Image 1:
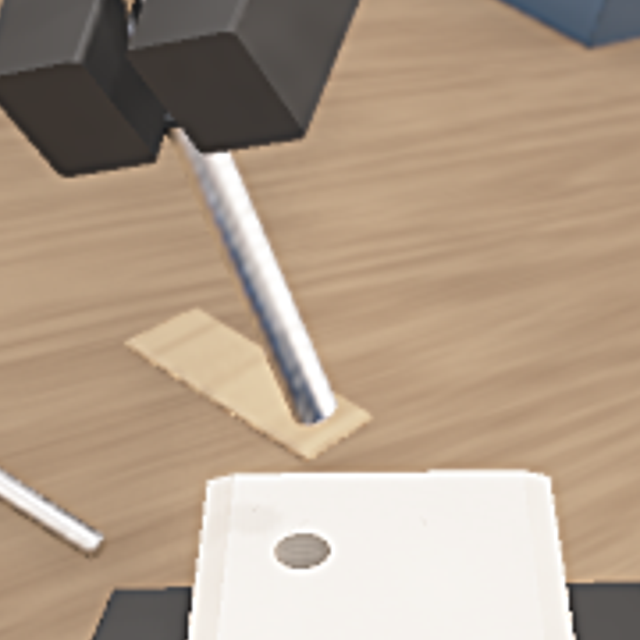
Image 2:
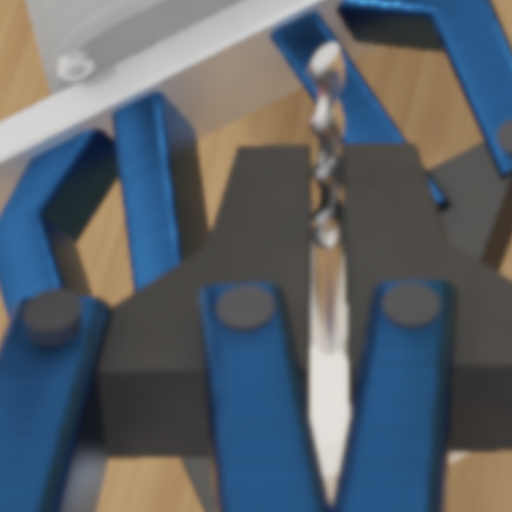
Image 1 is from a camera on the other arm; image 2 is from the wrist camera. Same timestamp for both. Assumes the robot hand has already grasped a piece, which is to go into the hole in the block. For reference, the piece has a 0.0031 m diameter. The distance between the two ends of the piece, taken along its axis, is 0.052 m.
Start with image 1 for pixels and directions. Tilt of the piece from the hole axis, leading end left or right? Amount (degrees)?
Right, 19°
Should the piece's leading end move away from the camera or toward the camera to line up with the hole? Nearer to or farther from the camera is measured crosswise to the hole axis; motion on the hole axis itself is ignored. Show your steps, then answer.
Image 1: leading end at x=316, y=414, hole at x=302, y=550
Image 2: leading end at x=328, y=342, hole at x=356, y=346
Let g be the gap along the axis, d the offset away from image 1's camera, and s the offset to the right in image 1
s ≈ 1.2 mm
In image 1 it looks 8.7 mm out along the axis: 0.78 g + 0.63 d = 8.7
In image 2 it looks 2.3 mm out along the axis: 0.43 g - 0.86 d + 0.26 s = 2.3
Solving: g = 9.3 mm, d = 2.3 mm
Answer: Toward
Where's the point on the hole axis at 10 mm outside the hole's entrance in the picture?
x=297, y=427
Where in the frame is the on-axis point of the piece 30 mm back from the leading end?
x=140, y=11
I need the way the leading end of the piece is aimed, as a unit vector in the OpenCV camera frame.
[0.33, 0.85, 0.42]
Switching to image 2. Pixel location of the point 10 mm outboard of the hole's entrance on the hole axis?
x=329, y=316
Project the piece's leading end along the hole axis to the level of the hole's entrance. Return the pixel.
x=354, y=370
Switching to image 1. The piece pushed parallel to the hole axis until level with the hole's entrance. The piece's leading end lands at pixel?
x=320, y=528
